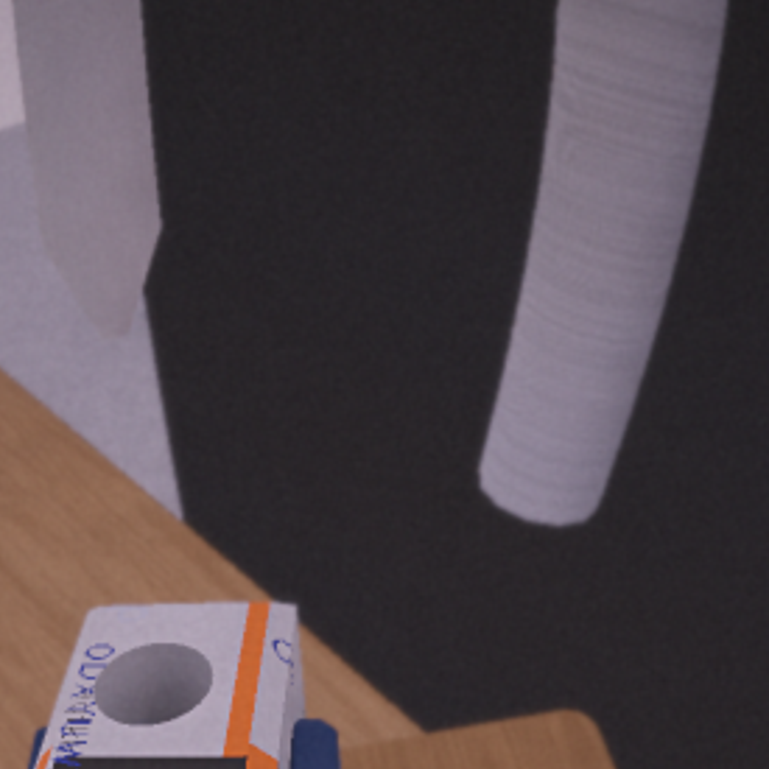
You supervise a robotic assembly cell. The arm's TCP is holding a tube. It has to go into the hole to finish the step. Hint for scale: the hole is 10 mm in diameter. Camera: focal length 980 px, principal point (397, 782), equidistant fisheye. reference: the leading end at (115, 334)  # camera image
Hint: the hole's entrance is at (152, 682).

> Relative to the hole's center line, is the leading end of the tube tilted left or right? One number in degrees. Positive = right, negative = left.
-1

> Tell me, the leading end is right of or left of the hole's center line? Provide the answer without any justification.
right

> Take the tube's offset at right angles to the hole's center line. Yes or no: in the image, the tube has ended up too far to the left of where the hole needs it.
No

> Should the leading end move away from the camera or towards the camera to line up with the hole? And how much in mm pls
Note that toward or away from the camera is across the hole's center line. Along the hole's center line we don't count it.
towards, 15.9 mm

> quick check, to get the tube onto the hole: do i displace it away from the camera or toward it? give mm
toward the camera, 15.9 mm

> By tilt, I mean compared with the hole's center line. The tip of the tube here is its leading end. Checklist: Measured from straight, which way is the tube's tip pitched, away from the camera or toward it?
The tip is pitched 6° toward the camera.

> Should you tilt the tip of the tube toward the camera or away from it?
away

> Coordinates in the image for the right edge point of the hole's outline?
(212, 668)

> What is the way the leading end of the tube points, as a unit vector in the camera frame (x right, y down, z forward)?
[0.02, 0.74, 0.67]

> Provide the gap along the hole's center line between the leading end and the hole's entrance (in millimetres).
23.7 mm

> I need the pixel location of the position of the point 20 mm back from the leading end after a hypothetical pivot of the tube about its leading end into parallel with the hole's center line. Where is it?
(81, 95)

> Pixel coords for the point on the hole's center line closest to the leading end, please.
(98, 421)

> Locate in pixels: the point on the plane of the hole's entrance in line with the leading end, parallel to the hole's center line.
(155, 568)
